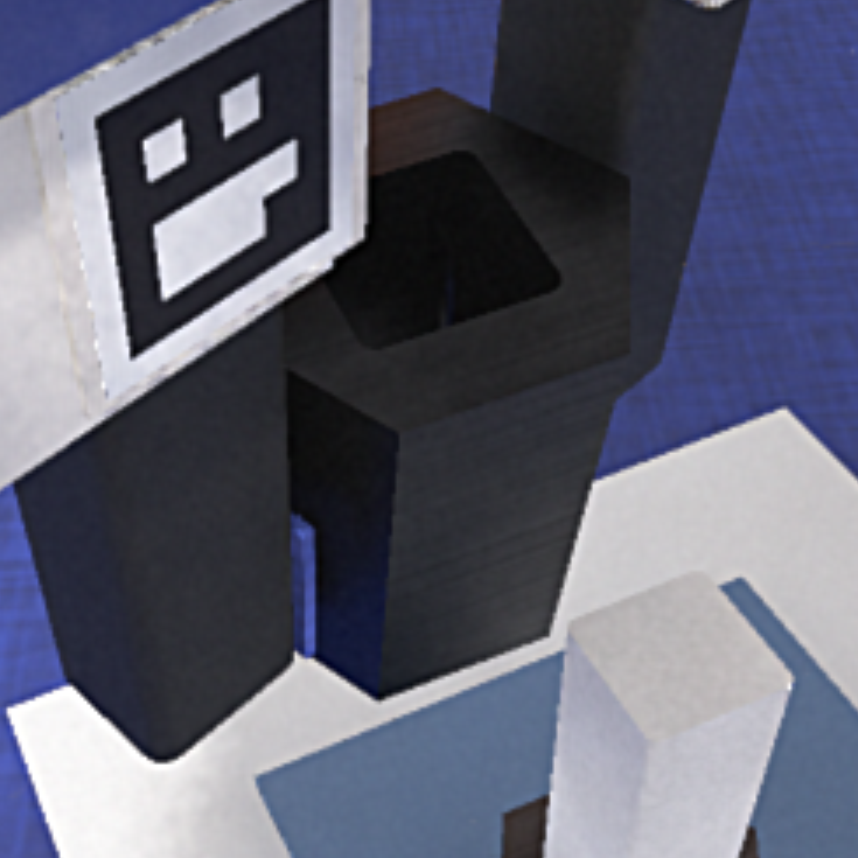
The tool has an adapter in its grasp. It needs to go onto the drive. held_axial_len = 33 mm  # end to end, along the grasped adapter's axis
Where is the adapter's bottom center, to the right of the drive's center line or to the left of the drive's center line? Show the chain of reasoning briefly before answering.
Bottom at [394, 544], drive at [677, 652]
Gap along the axis ≈ 4.5 mm
Pushed straight on, it lands at [396, 580]
Its miss has a component of 285.6 px to the left
Scale that way ≈ 12.77 px/mm
Offset = 285.6 / 12.77 = 22.4 mm
Final answer: Left

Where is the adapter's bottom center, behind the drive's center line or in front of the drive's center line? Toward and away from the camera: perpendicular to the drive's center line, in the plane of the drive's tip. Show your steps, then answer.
Bottom at [394, 544], drive at [677, 652]
Gap along the axis ≈ 4.5 mm
Pushed straight on, it lands at [396, 580]
Its miss has a component of 50.4 px away from the viewer
Scale that way ≈ 9.87 px/mm
Offset = 50.4 / 9.87 = 5.1 mm
Final answer: Behind

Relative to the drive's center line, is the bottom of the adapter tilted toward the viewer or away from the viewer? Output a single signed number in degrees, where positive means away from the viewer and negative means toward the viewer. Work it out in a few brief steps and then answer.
If it were straight, the adapter would be seen about 41° from end-on
It's seen about 33° from end-on
Its upper end leans 41 - 33 = 8° toward the viewer, so its bottom points away from the viewer
Final answer: 8

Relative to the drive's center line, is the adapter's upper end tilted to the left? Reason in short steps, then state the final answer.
Bottom at [394, 544]
30 mm back along its center line: [417, 282]
If it were straight, that would be at [381, 238]
The difference has a component of 43.0 px to the right
At about 15.81 px/mm, that's 43.0 / 15.81 = 2.7 mm
Its upper end leans asin(2.7 / 30) = 5° that way, so its bottom points to the left
Final answer: No
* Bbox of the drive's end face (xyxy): [563, 567, 798, 745]
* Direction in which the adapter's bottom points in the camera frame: [0.03, 0.54, 0.84]
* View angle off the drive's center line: 37°
